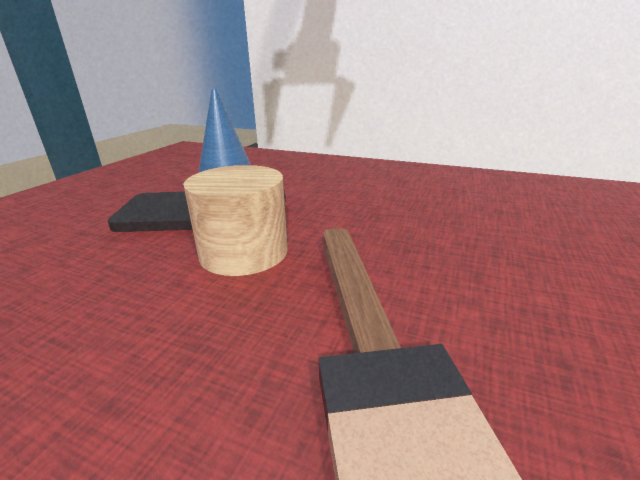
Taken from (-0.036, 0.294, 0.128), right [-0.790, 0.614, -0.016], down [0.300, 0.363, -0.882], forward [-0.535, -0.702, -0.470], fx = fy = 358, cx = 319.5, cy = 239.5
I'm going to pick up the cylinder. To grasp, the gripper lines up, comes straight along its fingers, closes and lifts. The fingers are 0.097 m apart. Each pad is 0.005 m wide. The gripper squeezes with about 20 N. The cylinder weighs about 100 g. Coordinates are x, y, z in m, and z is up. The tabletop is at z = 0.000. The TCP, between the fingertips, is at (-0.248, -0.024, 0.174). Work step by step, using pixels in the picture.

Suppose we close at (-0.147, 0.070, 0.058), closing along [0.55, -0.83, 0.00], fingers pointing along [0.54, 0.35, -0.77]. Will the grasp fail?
Open fingertips: (192, 158) and (316, 169)
Their height above the table: 0.058 m
Way in: clear.
Between the pads: nothing. They close 0.003 m short of it.
Answer: Yes.
